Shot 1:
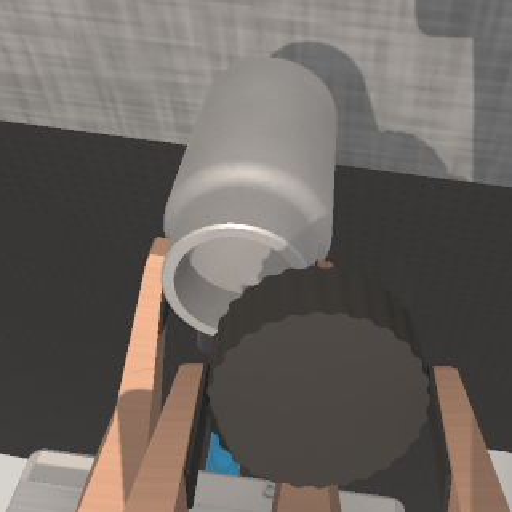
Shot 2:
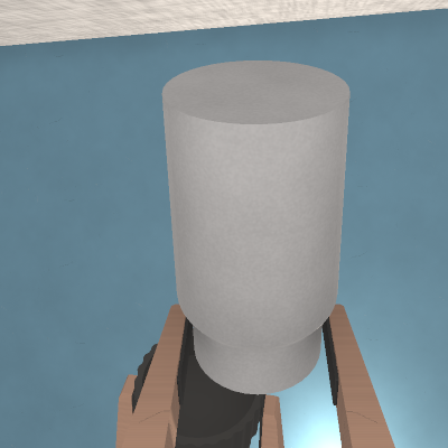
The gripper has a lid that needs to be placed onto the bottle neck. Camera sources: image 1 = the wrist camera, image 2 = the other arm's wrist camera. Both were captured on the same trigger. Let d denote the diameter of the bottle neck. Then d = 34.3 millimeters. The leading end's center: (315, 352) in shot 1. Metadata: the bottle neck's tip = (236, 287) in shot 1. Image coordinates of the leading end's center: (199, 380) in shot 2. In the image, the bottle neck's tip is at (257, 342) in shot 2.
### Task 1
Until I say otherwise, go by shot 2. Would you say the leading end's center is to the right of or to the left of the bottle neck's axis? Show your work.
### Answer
Leading end at (199, 380), bottle neck at (257, 342)
Gap along the axis ≈ 23.8 mm
Pushed straight on, it lands at (196, 318)
Its miss has a component of 60.2 px left
Scale that way ≈ 3.57 px/mm
Offset = 60.2 / 3.57 = 16.9 mm
Final answer: Left

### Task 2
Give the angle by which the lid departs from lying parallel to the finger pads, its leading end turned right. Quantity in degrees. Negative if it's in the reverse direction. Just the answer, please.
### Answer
3

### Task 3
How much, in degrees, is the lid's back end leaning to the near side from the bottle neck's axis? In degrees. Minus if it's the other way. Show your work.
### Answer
Leading end at (199, 380)
10 mm back along its center line: (199, 400)
If it were straight, that would be at (201, 404)
The difference has a component of 3.6 px to the far side
At about 2.77 px/mm, that's 3.6 / 2.77 = 1.3 mm
Its back end leans asin(1.3 / 10) = 7° that way, so its leading end points to the near side
Final answer: -7

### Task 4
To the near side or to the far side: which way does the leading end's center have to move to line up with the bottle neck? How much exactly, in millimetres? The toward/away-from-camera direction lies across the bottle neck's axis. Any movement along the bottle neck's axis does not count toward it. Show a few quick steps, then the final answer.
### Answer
Leading end at (199, 380), bottle neck at (257, 342)
Gap along the axis ≈ 23.8 mm
Pushed straight on, it lands at (196, 318)
Its miss has a component of 27.0 px to the far side
Scale that way ≈ 2.65 px/mm
Offset = 27.0 / 2.65 = 10.2 mm
Final answer: Near side, 10.2 mm
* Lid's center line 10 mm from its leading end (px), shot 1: (318, 390)
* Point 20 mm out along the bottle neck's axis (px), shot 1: (223, 357)
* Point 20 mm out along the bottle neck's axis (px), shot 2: (257, 396)
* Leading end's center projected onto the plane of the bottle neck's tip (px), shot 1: (320, 267)
